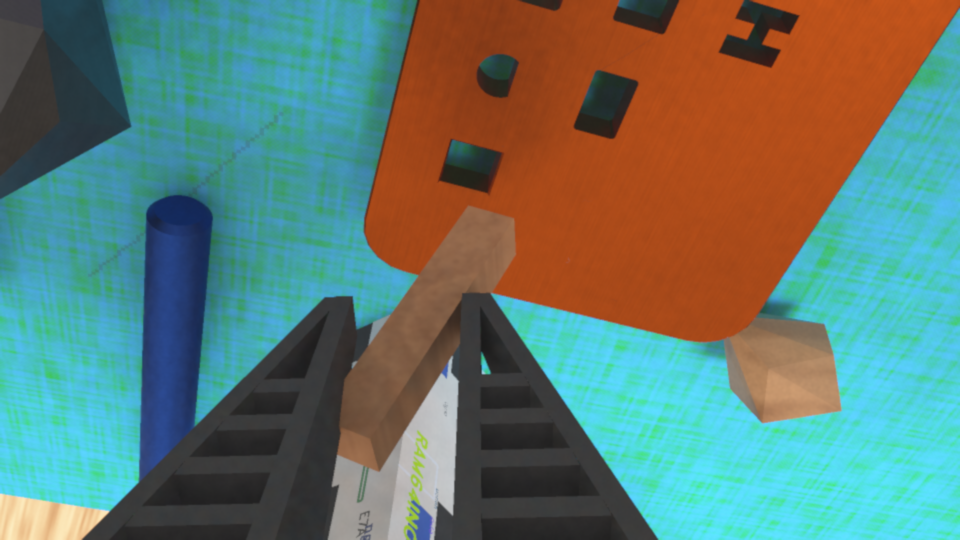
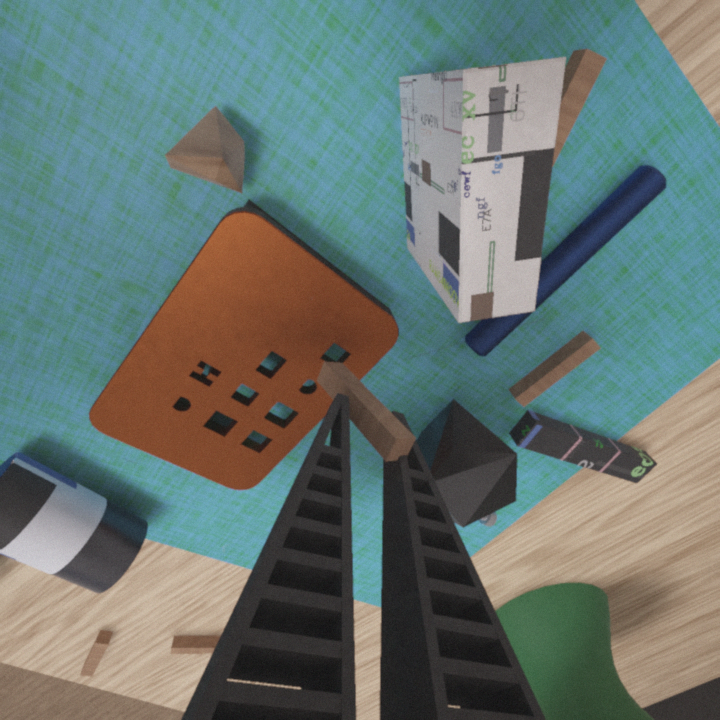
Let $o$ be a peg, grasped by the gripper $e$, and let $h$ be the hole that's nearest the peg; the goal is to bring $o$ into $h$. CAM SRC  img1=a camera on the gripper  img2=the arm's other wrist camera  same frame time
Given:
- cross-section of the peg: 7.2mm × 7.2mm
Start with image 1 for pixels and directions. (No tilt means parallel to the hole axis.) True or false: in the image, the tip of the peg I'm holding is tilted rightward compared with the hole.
True
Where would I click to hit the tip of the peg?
[492, 230]
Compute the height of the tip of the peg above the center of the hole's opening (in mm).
13.9 mm
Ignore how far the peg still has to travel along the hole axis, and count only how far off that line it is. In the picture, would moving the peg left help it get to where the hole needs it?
Yes
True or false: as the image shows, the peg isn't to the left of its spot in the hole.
True
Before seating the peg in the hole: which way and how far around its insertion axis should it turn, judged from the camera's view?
clockwise 17°
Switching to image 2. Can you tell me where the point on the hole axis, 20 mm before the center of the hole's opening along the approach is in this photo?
[340, 389]
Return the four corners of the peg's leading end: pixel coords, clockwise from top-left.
[324, 361], [342, 362], [334, 381], [316, 380]
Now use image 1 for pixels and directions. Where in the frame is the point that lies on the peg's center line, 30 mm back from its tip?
[388, 385]
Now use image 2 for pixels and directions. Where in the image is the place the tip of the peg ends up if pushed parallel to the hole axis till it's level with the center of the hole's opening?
[327, 349]
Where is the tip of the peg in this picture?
[329, 371]
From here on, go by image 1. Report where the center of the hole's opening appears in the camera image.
[470, 168]
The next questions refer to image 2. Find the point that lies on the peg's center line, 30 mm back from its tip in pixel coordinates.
[380, 427]
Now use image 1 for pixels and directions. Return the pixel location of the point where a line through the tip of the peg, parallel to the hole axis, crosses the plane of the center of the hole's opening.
[495, 177]
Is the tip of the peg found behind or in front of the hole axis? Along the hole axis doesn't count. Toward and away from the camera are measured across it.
Behind
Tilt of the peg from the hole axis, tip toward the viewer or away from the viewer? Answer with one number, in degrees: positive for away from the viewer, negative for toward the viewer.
-10
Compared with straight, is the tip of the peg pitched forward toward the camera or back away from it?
The tip is pitched forward toward the camera.
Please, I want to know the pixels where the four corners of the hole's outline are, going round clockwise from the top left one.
[452, 140], [501, 154], [487, 194], [439, 182]
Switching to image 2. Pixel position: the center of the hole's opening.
[335, 356]
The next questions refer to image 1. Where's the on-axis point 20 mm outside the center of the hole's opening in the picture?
[462, 246]
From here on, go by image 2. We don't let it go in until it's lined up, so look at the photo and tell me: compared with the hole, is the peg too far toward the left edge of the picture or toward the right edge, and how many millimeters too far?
Toward the left edge, 2.7 mm
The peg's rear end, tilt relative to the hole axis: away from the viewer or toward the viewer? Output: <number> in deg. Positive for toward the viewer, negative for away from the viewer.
-5
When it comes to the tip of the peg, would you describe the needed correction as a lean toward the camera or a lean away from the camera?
Away
